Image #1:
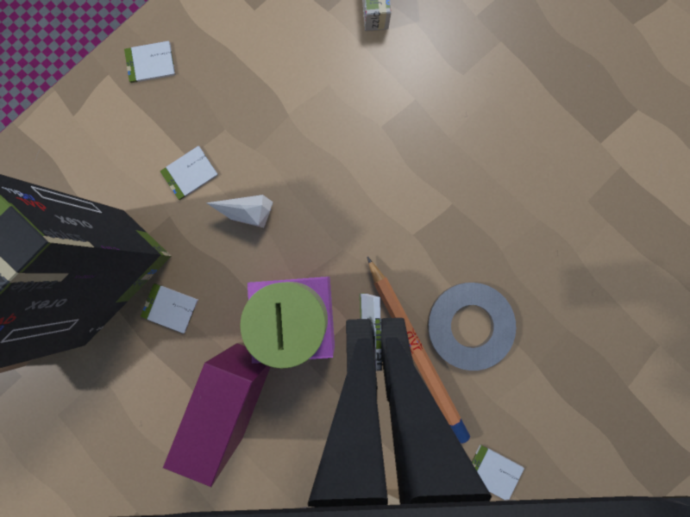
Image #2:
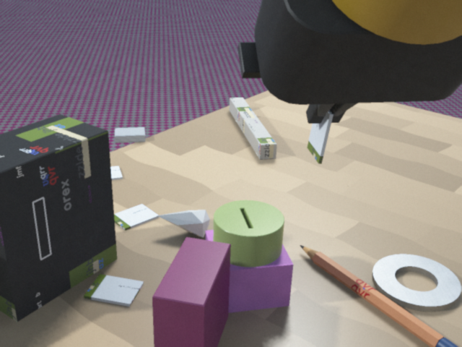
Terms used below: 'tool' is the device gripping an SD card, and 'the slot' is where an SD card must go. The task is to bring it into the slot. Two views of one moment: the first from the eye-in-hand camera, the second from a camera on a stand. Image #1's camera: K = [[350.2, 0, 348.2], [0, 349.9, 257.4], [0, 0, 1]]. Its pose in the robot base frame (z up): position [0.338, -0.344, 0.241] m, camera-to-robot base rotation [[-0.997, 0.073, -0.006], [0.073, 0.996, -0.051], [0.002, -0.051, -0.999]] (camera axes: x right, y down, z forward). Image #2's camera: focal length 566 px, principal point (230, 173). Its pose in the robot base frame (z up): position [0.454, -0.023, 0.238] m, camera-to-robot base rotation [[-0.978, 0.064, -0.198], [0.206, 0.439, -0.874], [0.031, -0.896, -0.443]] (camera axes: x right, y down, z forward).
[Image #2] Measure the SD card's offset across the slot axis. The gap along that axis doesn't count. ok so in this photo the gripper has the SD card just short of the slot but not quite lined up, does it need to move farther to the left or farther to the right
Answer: farther to the left
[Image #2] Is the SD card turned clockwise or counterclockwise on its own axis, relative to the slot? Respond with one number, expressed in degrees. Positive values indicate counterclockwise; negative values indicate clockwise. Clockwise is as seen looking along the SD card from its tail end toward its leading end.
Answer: -2
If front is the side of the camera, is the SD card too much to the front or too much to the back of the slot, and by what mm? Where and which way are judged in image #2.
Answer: Too much to the back, 17.6 mm.
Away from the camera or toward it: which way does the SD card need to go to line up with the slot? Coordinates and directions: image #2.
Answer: toward
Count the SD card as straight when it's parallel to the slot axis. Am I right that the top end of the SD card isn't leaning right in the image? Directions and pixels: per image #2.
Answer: No
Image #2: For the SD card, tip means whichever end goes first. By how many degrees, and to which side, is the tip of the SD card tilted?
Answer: 6° to the left
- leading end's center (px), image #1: (362, 321)
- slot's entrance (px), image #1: (279, 326)
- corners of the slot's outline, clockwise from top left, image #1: (275, 303), (280, 303), (283, 350), (278, 350)
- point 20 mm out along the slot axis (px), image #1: (271, 332)
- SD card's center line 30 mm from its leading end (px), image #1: (376, 333)
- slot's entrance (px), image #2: (246, 217)
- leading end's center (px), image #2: (314, 155)
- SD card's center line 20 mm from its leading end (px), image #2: (320, 125)
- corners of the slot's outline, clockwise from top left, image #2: (240, 208), (244, 208), (253, 227), (248, 228)
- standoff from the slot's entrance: 38.2 mm
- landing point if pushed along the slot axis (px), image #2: (308, 209)
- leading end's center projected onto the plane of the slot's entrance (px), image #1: (359, 312)
